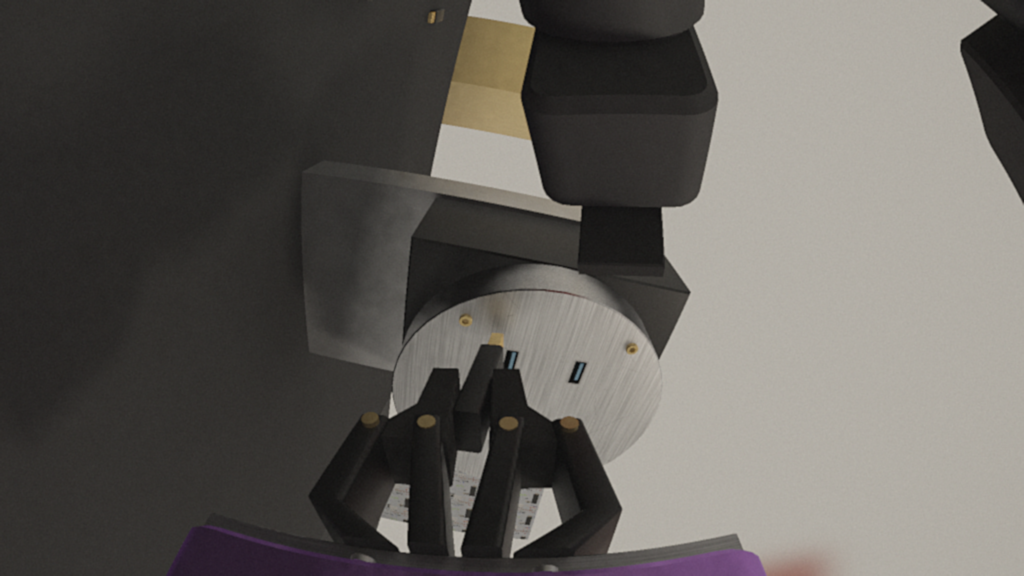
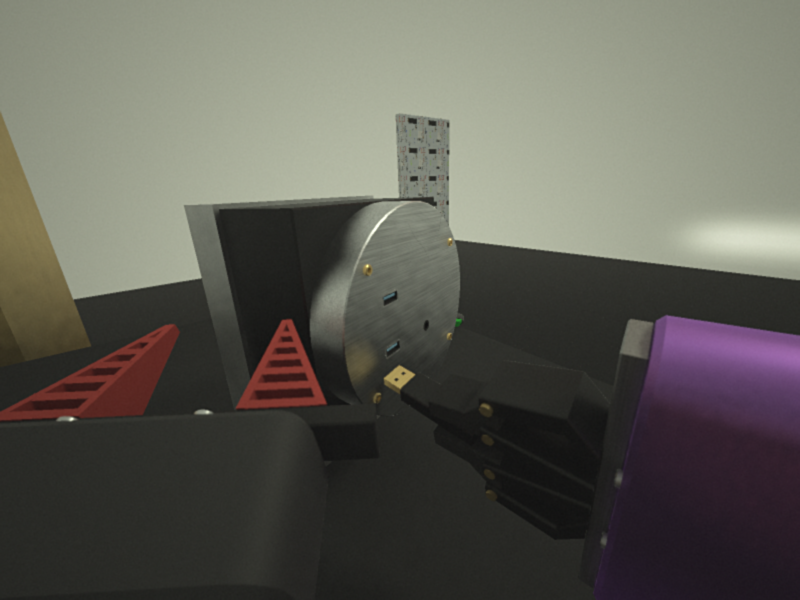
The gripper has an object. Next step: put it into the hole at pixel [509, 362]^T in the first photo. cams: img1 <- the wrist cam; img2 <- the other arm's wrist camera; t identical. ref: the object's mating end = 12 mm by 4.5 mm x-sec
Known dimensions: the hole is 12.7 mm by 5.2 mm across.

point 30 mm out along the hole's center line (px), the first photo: (508, 413)
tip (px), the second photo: (391, 374)
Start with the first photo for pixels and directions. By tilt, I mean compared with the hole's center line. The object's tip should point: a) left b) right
a
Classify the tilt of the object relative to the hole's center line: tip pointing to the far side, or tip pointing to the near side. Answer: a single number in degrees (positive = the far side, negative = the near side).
+8
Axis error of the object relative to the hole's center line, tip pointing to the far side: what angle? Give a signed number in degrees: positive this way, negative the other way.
+8
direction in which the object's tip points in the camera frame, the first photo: [0.14, -0.35, 0.93]
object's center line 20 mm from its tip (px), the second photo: (422, 393)
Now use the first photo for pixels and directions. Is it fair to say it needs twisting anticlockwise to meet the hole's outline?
No
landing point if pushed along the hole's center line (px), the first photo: (498, 335)
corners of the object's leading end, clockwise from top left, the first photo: (491, 332), (503, 333), (503, 360), (492, 359)
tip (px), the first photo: (497, 346)
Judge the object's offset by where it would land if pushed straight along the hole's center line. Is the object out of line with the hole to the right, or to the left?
left
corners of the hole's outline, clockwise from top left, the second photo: (386, 349), (399, 340), (399, 348), (386, 357)
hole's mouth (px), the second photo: (393, 348)
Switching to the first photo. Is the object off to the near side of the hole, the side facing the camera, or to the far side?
near
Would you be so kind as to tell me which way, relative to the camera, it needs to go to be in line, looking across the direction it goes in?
Away from the camera
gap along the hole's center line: 7.6 mm
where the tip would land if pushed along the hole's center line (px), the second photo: (380, 370)
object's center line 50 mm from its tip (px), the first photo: (467, 429)
